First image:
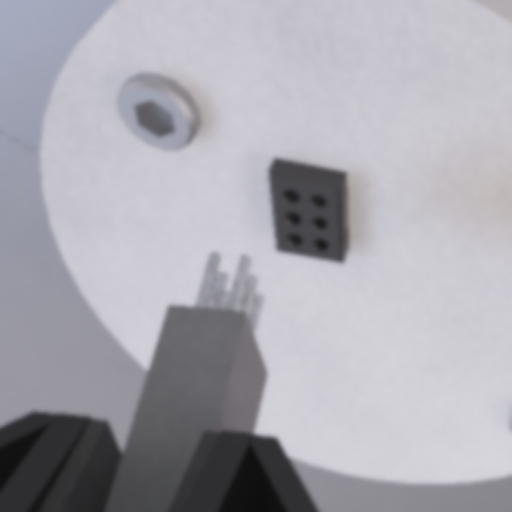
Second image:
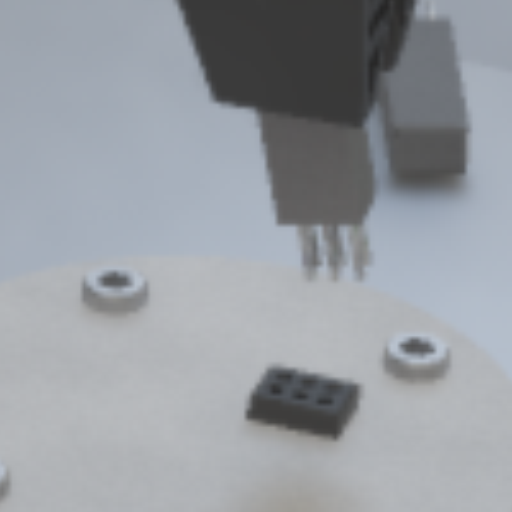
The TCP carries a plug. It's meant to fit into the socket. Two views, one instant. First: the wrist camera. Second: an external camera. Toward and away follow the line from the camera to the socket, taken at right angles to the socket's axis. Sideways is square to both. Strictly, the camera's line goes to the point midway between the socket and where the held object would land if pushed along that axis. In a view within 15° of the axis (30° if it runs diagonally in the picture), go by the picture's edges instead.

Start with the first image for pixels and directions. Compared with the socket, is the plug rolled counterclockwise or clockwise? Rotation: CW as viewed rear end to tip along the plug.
counterclockwise

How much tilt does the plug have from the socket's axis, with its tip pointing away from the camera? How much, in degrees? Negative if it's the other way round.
-10

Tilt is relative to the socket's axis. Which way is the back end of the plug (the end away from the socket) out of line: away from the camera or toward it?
Away from the camera

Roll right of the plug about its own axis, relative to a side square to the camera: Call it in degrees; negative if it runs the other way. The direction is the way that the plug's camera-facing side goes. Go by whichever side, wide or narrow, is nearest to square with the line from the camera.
-21

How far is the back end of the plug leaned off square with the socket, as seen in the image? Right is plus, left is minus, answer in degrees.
7°

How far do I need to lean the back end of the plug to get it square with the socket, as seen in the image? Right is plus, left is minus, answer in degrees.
-7°
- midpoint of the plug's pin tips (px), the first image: [238, 276]
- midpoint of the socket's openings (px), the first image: [306, 221]
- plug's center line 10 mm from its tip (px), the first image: [214, 367]
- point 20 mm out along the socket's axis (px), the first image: [251, 353]
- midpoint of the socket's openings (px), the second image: [304, 388]
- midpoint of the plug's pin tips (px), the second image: [338, 271]
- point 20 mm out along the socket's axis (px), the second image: [316, 214]
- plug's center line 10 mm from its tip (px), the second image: [323, 183]
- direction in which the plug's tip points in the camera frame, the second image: [0.22, 0.86, 0.46]
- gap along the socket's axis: 12 mm
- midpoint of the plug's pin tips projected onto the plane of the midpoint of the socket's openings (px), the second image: [331, 378]
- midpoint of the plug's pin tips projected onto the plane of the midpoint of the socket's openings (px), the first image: [274, 200]
